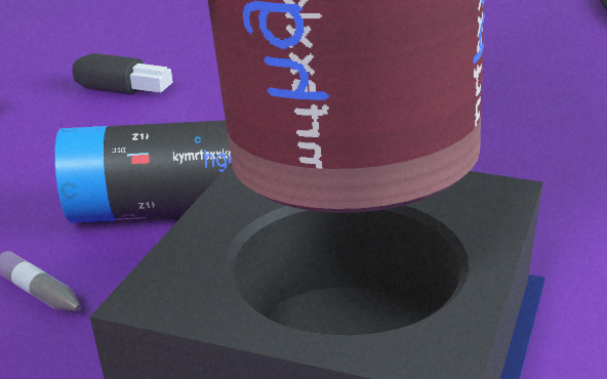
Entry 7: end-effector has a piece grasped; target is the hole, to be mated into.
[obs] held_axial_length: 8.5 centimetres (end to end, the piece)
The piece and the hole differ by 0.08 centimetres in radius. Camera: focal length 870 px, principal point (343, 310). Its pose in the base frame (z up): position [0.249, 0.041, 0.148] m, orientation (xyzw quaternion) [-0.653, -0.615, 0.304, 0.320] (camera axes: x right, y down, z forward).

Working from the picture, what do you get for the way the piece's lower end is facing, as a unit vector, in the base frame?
[0.05, 0.06, -1.00]
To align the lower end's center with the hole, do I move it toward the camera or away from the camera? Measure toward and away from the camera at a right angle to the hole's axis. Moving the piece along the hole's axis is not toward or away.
Away
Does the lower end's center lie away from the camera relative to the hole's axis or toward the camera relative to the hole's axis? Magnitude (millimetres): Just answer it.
Toward, 3.6 mm
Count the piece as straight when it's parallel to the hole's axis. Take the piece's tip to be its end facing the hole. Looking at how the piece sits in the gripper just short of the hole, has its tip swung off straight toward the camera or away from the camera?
Its tip has swung 3° toward the camera.
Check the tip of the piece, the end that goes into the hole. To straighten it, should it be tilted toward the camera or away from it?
Away from it
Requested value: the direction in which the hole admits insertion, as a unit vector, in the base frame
[0.00, 0.00, -1.00]
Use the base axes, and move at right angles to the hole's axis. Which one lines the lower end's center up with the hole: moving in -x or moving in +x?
-x
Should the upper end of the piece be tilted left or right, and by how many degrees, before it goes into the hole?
Right, 3 degrees
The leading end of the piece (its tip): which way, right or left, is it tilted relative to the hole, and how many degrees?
Right, 3°
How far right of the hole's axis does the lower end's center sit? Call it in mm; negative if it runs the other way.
2.2
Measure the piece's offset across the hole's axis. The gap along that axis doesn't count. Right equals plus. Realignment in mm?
-2.2 mm
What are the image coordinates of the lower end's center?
(355, 158)
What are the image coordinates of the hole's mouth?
(346, 258)
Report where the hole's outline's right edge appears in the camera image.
(460, 258)
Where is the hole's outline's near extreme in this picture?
(345, 329)
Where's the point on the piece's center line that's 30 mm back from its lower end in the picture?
(348, 28)
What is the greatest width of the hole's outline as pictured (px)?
228 px
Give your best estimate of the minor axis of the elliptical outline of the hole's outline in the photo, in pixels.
128 px
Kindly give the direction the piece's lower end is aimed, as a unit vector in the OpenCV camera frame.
[0.06, 0.82, 0.57]
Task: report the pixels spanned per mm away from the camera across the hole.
2.2
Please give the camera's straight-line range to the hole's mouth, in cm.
22.3 cm
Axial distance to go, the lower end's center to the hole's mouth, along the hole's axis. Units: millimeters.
30.5 mm
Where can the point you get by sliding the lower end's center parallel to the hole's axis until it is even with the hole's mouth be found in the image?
(355, 266)
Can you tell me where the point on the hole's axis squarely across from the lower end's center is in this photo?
(346, 150)
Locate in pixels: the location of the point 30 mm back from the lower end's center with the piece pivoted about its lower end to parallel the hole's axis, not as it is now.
(356, 30)
